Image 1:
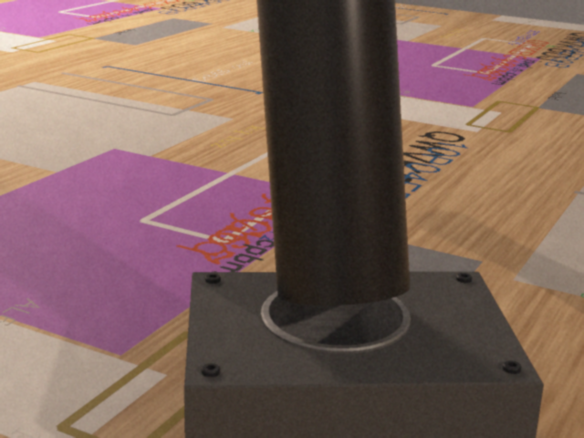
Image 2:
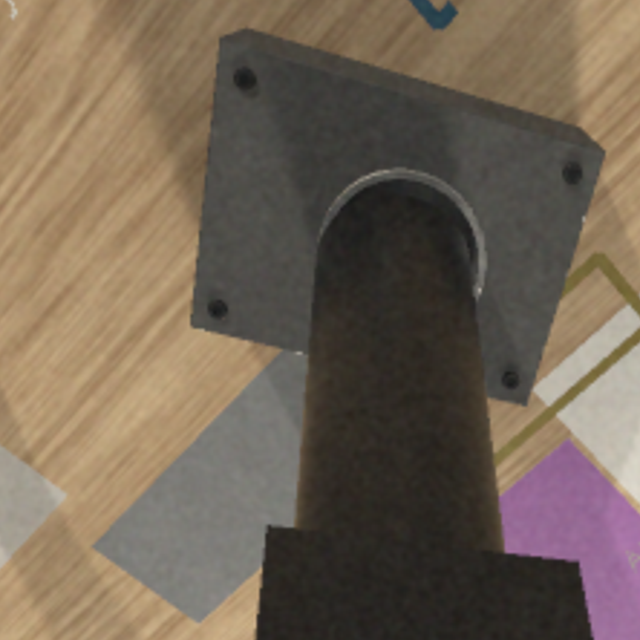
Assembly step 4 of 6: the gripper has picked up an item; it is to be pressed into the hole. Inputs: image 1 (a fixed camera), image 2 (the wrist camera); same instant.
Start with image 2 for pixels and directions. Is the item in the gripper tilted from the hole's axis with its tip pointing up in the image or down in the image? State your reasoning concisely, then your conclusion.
Tip at (393, 269)
50 mm back along its center line: (396, 424)
If it were straight, that would be at (389, 350)
The difference has a component of 78.0 px down in the image
At about 5.81 px/mm, that's 78.0 / 5.81 = 13.4 mm
Its rear end leans asin(13.4 / 50) = 16° that way, so its tip points up in the image
Answer: Up
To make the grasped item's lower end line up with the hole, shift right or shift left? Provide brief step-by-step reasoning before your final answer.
Tip at (393, 269), hole at (402, 262)
Gap along the axis ≈ 5.5 mm
Pushed straight in, it lands at (394, 262)
Its miss has a component of 8.1 px left
Scale that way ≈ 4.79 px/mm
Offset = 8.1 / 4.79 = 1.7 mm
Answer: Right
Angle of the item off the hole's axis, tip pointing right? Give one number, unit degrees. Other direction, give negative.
-1
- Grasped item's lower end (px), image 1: (343, 290)
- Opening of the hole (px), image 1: (335, 311)
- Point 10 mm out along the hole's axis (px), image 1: (337, 273)
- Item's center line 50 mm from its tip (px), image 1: (330, 77)
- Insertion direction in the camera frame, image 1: [-0.03, 0.93, 0.38]
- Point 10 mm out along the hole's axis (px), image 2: (401, 275)
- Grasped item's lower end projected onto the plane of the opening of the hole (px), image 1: (342, 310)
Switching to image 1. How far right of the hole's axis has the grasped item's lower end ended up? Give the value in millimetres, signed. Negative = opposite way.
1.6
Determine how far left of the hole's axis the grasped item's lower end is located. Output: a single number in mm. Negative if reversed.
-1.6
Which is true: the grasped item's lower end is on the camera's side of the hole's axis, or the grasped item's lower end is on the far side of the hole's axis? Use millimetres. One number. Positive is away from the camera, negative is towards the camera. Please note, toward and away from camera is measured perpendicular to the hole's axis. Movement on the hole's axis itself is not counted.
0.7
